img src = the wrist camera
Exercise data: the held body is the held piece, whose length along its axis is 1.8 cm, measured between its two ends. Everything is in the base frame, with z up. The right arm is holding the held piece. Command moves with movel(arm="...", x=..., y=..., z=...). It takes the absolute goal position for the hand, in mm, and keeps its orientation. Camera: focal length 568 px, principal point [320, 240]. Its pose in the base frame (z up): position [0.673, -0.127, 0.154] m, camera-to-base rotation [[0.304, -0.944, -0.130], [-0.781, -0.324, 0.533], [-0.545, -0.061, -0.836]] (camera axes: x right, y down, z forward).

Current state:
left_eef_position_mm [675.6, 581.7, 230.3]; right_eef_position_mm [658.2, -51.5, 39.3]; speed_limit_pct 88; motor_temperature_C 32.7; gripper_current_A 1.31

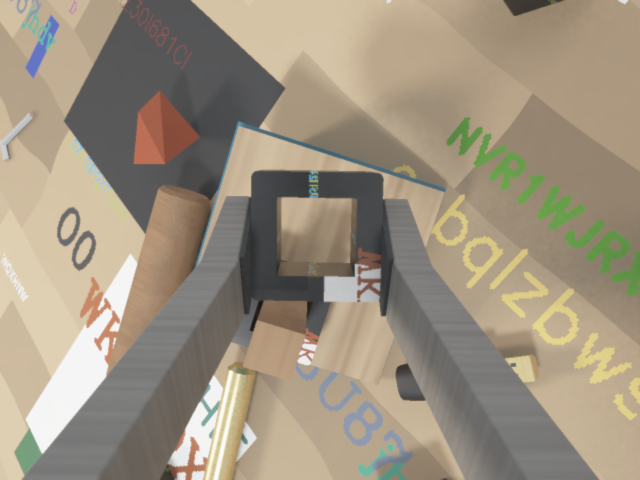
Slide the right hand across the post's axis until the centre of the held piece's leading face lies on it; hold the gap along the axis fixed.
movel(arm="right", x=621.9, y=-51.1, z=39.6)
